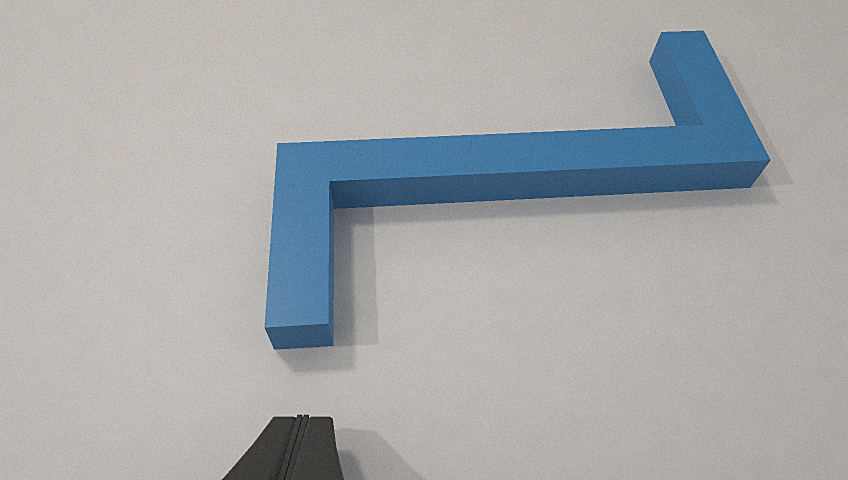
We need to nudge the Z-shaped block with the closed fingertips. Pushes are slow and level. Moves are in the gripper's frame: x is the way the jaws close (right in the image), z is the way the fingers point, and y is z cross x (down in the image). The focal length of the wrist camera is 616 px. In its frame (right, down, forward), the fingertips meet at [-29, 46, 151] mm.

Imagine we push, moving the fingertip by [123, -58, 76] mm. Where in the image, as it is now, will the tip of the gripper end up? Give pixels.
[701, 145]

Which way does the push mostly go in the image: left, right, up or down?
right

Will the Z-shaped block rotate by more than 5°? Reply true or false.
true
